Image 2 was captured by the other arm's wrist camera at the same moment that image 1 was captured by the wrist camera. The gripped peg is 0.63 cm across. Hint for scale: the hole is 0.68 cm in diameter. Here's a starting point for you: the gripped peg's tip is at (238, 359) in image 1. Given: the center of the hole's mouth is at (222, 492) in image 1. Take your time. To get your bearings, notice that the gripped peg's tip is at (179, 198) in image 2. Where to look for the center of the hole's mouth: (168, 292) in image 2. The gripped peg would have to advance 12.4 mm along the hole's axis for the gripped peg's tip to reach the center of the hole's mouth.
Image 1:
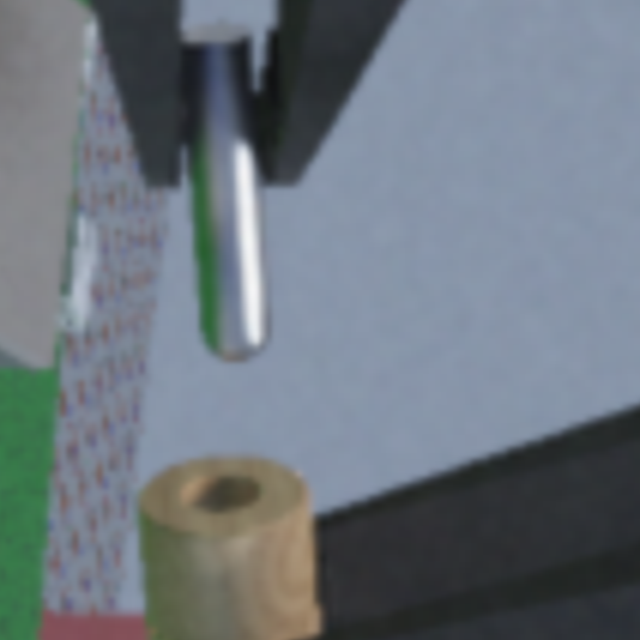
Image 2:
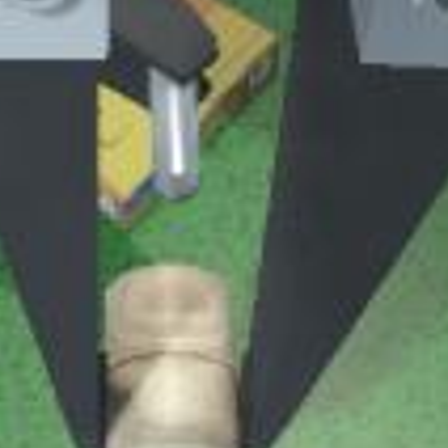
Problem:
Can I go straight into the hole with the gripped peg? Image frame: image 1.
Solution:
No. Shift the gripped peg 2.2 mm to the left and 1.5 mm nearer to the camera. Then guide it straight in.
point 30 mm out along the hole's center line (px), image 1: (199, 178)
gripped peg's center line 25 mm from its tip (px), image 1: (218, 89)
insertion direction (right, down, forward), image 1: [0.08, 0.95, 0.32]
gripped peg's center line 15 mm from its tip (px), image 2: (173, 103)
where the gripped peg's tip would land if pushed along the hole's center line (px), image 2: (181, 284)
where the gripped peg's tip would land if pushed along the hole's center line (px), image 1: (246, 483)
